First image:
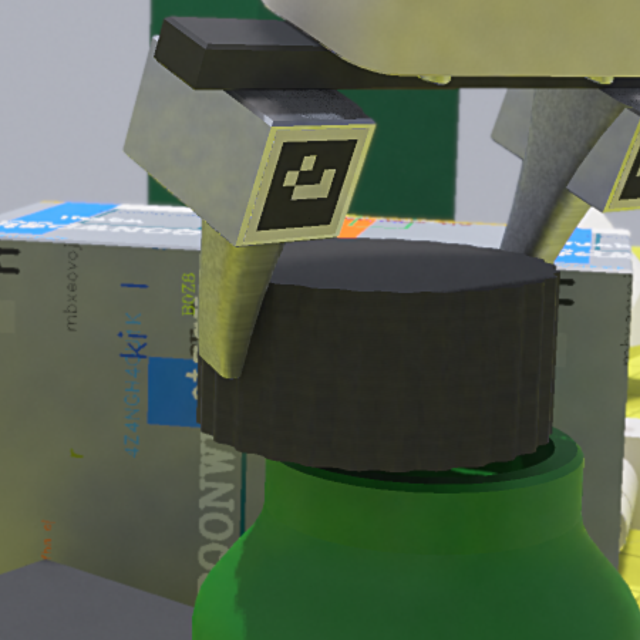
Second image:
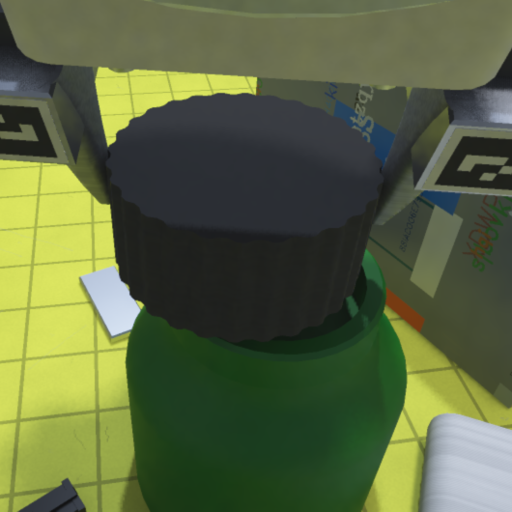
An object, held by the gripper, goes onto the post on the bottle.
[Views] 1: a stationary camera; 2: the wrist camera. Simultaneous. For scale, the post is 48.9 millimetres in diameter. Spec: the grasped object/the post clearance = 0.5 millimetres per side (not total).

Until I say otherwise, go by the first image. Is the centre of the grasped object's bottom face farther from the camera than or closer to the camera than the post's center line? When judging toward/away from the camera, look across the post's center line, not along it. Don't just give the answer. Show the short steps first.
The first image: leading end at [374, 422], post at [424, 439]
The second image: leading end at [237, 249], post at [275, 271]
Let g be the gap along the axis, d the offset away from the first image's camera, and s the offset to the right in the first image
s ≈ -7.8 mm
In the first image it looks 2.4 mm out along the axis: 0.97 g + 0.26 d = 2.4
In the second image it looks -9.1 mm across the axis (right is positive): 0.65 d + 0.76 s = -9.1
Solving: g = 3.8 mm, d = -4.9 mm
Answer: Closer
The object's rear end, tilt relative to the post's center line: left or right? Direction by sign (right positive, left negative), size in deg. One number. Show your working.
Leading end at [374, 422]
20 mm back along its center line: [379, 291]
If it were straight, that would be at [378, 291]
The difference has a component of 0.4 px right
At about 6.68 px/mm, that's 0.4 / 6.68 = 0.1 mm
Its rear end leans asin(0.1 / 20) = 0° that way
Answer: 0
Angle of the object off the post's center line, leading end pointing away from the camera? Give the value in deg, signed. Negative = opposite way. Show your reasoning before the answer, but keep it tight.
If it were straight, the object would be seen about 75° from end-on
It's seen about 76° from end-on
Its rear end leans 76 - 75 = 1° farther from the camera, so its leading end points closer to the camera
Answer: -1
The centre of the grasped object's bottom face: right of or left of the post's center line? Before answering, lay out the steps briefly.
Leading end at [374, 422], post at [424, 439]
Gap along the axis ≈ 3.8 mm
Pushed straight on, it lands at [373, 446]
Its miss has a component of 50.9 px left
Scale that way ≈ 6.54 px/mm
Offset = 50.9 / 6.54 = 7.8 mm
Answer: Left
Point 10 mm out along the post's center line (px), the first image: [427, 376]
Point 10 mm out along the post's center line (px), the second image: [280, 237]
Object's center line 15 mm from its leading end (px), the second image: [241, 194]
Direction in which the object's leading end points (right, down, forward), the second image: [-0.03, 0.75, 0.66]
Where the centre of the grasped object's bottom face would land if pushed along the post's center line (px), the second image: [236, 262]
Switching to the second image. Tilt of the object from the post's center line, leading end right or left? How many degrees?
0 degrees
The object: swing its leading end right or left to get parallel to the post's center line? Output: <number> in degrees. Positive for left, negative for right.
0
